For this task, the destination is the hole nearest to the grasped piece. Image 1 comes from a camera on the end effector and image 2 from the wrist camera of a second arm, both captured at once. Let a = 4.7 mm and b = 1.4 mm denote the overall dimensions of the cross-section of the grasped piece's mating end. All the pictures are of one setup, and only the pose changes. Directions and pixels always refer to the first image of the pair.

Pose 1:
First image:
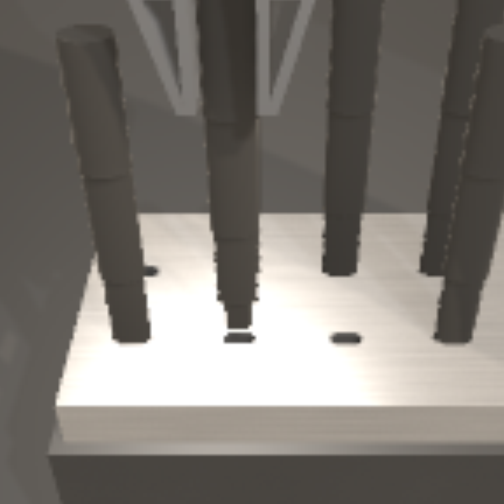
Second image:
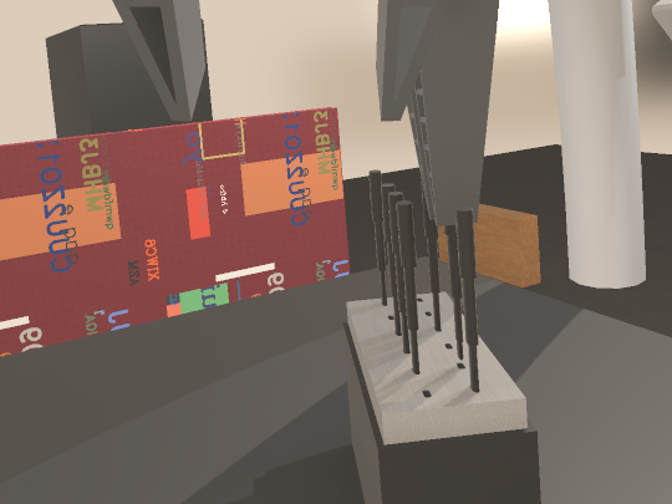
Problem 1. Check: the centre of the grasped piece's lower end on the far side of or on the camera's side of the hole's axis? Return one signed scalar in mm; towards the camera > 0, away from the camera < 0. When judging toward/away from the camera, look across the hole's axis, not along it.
0.0
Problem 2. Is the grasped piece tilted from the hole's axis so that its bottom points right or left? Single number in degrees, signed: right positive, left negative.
0
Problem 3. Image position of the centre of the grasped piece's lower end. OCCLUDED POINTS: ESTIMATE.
(238, 327)
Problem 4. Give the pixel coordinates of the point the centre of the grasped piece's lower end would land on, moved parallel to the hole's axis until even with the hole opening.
(239, 338)

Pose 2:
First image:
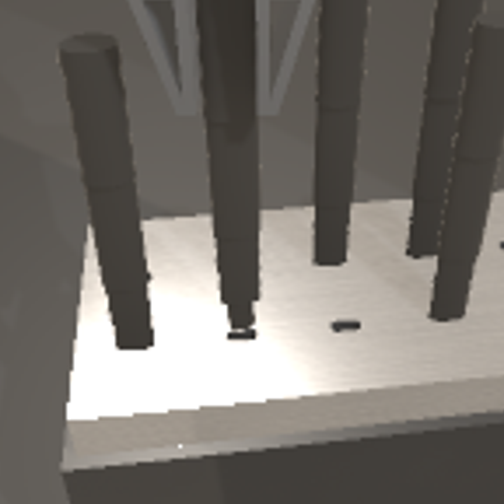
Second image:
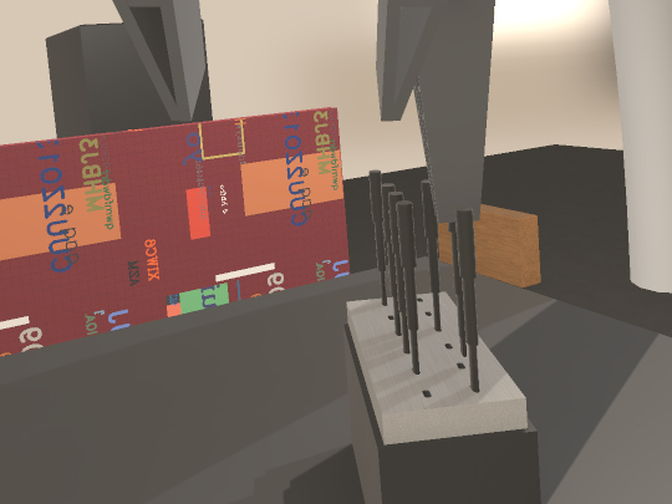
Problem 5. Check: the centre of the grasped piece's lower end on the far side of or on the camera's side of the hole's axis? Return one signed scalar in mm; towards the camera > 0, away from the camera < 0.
+1.3
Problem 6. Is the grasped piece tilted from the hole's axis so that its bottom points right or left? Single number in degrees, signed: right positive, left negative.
0
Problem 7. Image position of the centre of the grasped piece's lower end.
(241, 326)
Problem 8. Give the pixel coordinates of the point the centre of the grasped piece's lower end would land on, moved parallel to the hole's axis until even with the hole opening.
(242, 341)
